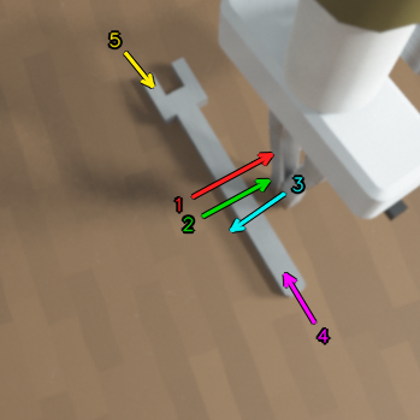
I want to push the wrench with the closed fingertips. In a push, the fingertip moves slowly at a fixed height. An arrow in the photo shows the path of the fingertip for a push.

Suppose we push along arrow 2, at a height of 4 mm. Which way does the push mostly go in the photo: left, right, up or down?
right

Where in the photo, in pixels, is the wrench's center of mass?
[220, 168]

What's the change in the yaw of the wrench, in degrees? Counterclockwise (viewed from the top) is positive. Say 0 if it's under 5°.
25
